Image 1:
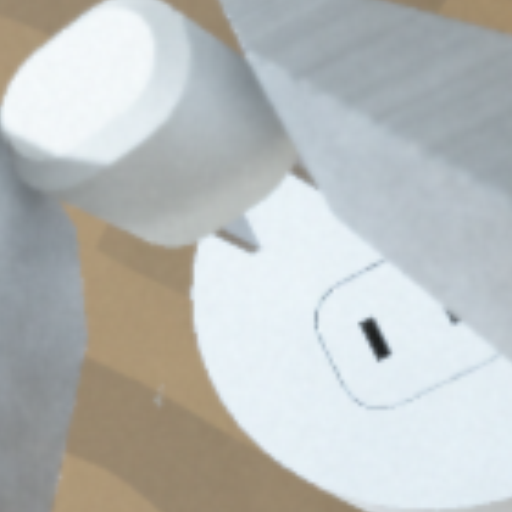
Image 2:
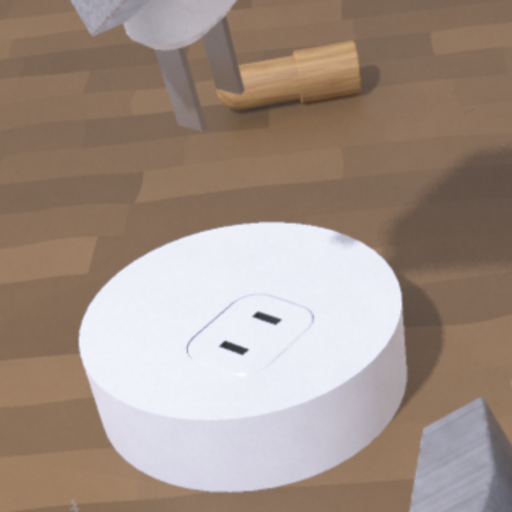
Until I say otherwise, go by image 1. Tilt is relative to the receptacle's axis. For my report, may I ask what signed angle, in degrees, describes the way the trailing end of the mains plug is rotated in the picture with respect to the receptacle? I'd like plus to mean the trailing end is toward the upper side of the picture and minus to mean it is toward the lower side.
-3°

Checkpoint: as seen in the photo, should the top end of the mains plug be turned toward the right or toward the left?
right

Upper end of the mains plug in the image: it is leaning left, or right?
left

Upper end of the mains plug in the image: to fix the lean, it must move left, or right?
right

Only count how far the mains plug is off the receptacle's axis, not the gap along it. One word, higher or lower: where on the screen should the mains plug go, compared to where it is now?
higher

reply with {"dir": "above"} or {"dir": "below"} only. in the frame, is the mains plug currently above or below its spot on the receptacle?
{"dir": "below"}
